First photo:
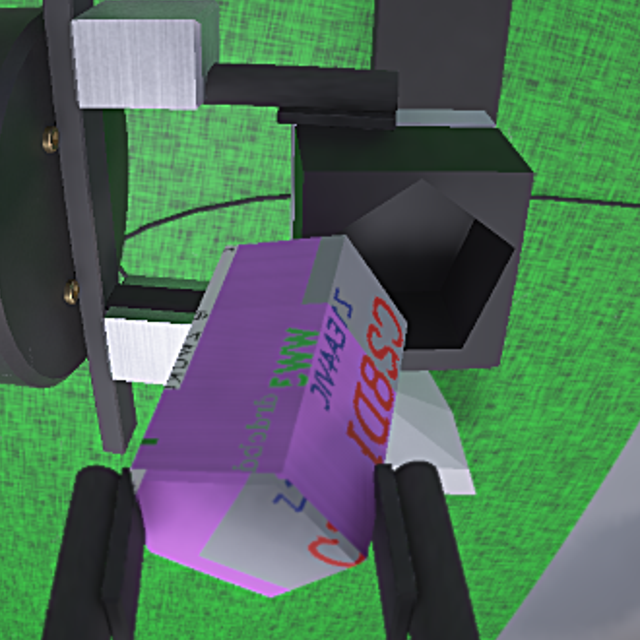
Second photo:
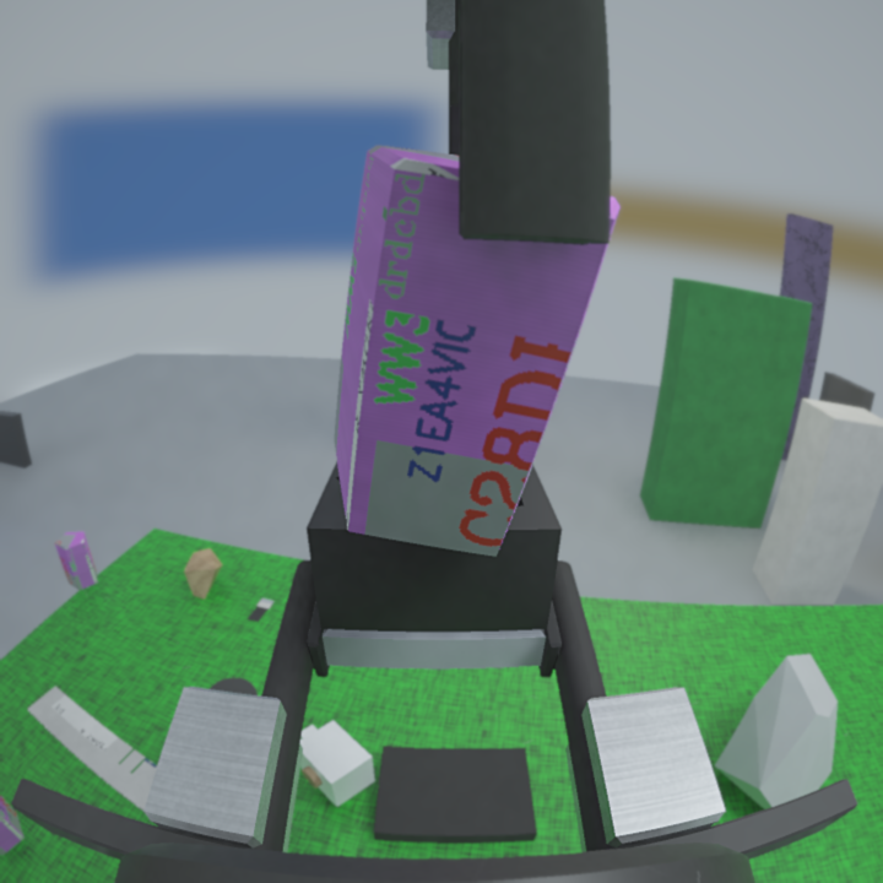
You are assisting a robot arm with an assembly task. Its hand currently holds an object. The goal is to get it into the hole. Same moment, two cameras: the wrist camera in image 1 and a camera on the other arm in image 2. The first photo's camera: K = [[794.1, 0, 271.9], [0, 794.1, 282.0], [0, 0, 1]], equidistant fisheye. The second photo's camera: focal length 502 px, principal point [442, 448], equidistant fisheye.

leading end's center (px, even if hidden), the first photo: [307, 301]
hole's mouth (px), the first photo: [411, 279]
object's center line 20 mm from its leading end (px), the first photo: [279, 395]
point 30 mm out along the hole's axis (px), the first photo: [450, 390]
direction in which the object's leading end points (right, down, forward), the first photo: [0.23, -0.65, 0.73]
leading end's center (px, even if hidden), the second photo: [429, 483]
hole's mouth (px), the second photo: [434, 478]
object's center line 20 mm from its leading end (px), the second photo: [456, 362]
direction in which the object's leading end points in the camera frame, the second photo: [-0.19, 0.79, 0.58]
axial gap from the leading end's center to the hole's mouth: 7.6 mm
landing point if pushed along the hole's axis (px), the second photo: [429, 528]
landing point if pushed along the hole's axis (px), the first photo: [304, 277]

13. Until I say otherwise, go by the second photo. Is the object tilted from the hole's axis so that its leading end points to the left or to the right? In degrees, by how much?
left, 10°

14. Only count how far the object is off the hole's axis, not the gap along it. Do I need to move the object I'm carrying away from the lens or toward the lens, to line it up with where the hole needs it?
I need to move it away from the lens.

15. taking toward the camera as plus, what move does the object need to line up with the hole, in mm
-18.5 mm

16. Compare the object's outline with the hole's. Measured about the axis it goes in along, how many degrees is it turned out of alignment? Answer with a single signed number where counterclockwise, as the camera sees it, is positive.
-20 degrees

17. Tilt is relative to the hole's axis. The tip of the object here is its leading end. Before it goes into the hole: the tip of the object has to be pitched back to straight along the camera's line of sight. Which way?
Toward the lens

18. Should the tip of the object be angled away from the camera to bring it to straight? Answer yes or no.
no

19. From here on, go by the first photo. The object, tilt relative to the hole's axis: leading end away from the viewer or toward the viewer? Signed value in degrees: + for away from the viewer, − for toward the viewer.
-6

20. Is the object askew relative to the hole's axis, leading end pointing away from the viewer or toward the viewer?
toward
